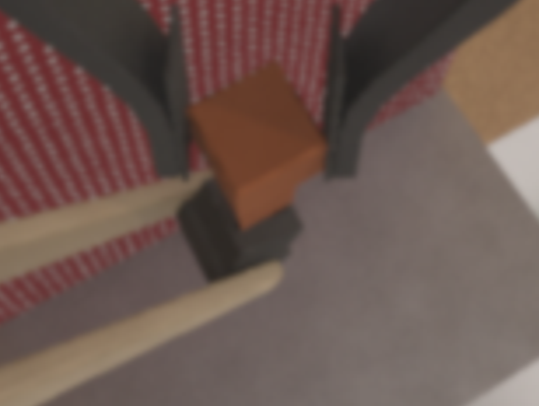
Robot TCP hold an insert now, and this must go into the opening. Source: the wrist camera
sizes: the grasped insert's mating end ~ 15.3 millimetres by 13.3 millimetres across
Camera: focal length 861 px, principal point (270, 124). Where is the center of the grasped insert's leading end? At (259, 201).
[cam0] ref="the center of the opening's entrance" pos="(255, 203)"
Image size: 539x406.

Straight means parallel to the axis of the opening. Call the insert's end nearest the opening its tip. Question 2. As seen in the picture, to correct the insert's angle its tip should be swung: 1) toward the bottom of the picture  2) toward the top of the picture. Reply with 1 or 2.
1

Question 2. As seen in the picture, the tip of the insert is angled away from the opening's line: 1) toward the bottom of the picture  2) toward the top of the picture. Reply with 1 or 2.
2

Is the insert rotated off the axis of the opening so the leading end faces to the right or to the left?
right
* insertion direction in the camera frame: [-0.31, 0.47, 0.83]
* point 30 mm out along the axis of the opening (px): (293, 153)
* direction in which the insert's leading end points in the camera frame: [0.00, 0.32, 0.95]
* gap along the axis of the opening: 5.3 mm
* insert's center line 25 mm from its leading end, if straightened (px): (291, 158)
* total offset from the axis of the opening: 1.7 mm
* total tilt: 21°
